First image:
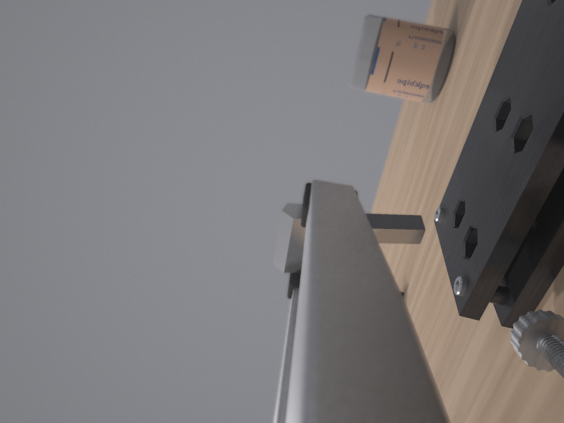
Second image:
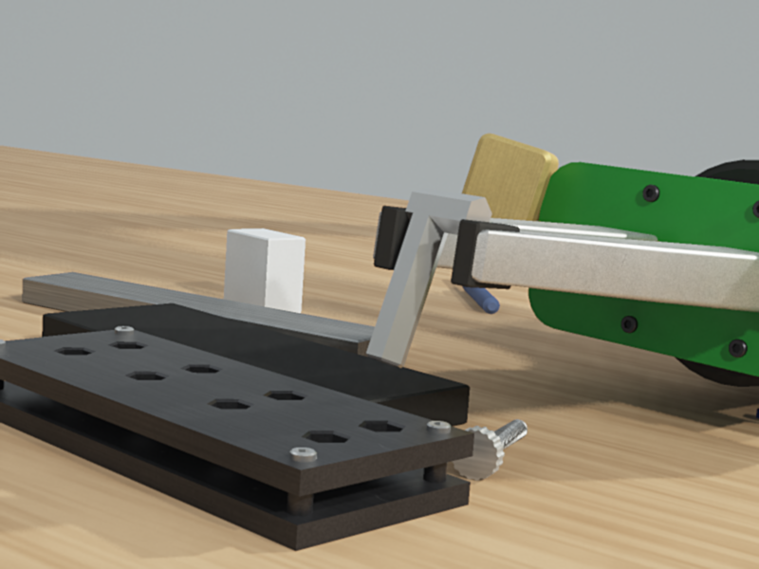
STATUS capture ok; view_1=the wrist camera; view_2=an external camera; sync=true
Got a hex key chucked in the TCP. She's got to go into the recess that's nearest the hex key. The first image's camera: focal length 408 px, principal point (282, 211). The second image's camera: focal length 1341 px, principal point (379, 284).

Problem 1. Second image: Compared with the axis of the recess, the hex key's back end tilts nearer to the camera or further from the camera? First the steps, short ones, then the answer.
If it were straight, the hex key would be seen about 78° from end-on
It's seen about 93° from end-on
Its back end leans 93 - 78 = 15° further from the camera, so its tip points nearer to the camera
Answer: Further

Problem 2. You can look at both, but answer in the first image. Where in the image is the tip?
(417, 229)

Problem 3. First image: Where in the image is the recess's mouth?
(469, 242)

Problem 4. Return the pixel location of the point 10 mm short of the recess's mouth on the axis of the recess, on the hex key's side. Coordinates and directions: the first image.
(432, 234)

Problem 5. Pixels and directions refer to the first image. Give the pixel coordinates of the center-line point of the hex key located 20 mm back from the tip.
(349, 227)

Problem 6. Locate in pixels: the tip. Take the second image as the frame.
(384, 362)

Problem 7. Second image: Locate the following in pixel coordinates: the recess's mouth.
(382, 426)

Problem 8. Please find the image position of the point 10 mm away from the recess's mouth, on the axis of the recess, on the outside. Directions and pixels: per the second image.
(385, 380)

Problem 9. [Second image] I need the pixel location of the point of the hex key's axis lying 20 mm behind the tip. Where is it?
(413, 273)

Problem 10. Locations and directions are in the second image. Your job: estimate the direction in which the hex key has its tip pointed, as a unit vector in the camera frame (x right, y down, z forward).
[-0.32, 0.94, -0.11]

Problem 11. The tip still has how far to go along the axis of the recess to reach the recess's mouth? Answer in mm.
14.1 mm

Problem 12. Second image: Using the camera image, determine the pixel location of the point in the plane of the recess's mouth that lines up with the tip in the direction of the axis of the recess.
(379, 426)

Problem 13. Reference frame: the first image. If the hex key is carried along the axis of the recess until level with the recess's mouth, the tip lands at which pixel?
(469, 240)

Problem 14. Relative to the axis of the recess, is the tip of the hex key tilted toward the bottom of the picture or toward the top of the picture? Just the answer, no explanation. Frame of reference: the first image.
Up

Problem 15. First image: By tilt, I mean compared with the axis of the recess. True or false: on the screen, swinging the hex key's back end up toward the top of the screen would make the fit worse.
False
